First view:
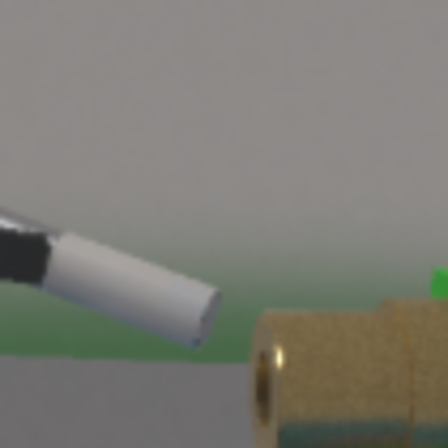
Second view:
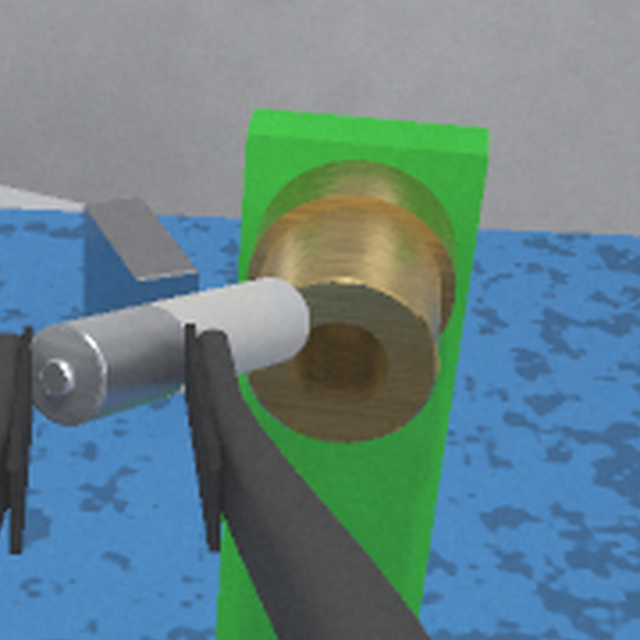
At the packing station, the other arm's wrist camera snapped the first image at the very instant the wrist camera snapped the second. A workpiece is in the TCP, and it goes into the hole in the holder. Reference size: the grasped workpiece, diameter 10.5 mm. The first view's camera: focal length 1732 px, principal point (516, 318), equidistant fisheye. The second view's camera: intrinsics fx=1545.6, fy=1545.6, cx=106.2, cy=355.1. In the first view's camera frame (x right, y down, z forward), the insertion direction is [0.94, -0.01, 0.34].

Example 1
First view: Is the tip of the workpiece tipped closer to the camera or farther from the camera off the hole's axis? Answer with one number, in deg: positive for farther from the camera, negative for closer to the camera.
-22

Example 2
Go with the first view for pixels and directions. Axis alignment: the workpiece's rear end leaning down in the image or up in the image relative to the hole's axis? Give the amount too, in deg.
Up, 22 degrees

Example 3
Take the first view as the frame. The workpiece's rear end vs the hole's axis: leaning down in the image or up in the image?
Up

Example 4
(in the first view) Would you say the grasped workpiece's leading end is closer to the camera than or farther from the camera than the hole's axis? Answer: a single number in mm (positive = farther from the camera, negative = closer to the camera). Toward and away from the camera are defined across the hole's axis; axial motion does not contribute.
6.3

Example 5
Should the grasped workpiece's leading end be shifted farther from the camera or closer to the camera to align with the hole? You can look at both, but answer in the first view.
Closer

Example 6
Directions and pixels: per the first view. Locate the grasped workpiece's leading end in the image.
(209, 320)

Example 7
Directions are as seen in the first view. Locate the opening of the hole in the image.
(263, 390)

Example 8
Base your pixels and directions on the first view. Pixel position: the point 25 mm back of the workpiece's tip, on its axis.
(71, 267)

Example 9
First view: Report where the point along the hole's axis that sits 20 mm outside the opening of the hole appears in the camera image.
(138, 393)

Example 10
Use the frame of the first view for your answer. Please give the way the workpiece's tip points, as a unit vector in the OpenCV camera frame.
[0.94, 0.35, -0.04]

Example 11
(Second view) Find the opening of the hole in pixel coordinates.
(339, 364)

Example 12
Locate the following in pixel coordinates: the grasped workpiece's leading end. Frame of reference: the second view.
(273, 319)

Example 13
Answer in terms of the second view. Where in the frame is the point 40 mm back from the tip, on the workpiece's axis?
(85, 369)

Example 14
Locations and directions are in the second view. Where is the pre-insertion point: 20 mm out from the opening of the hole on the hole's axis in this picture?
(327, 451)

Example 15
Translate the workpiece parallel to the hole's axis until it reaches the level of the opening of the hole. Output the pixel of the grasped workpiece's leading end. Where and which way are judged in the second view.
(279, 290)

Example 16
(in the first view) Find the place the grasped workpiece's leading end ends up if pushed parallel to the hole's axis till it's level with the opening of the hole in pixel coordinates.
(254, 319)

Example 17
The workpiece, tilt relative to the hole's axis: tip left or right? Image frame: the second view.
Right

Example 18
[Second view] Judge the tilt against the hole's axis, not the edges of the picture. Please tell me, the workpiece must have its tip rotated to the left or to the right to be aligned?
To the left.

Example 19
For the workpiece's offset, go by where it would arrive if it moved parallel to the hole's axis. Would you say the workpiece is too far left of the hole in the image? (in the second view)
Yes

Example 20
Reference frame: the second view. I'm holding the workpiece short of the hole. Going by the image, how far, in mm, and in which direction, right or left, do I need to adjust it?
9.2 mm, right
